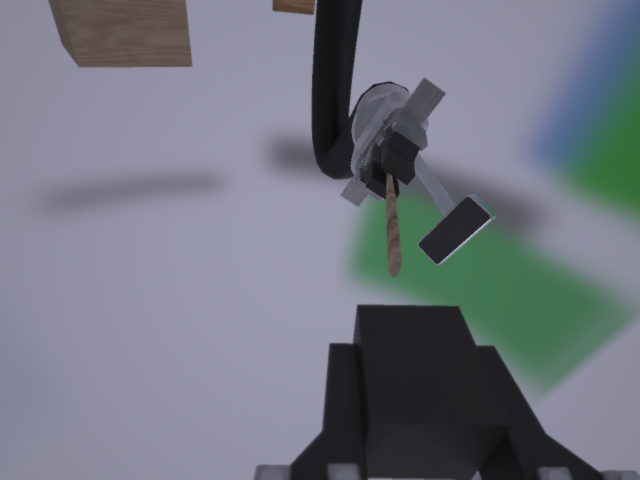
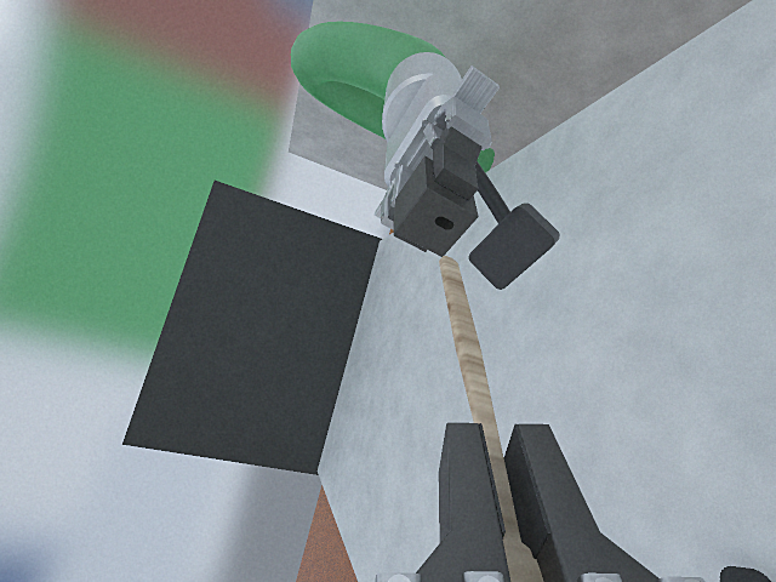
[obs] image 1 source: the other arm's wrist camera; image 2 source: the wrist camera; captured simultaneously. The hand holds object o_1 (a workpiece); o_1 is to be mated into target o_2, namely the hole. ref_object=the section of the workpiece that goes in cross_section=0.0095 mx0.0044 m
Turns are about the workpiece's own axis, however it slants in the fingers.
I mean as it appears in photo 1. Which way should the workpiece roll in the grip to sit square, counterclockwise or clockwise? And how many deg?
Clockwise, 21°

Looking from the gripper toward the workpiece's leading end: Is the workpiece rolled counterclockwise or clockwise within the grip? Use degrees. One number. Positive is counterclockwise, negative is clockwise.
-21

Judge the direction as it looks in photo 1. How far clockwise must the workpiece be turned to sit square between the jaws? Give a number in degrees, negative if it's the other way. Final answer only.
21

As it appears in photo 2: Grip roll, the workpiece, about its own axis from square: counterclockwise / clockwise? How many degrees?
Clockwise, 21°

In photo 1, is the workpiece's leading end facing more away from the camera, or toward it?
Toward
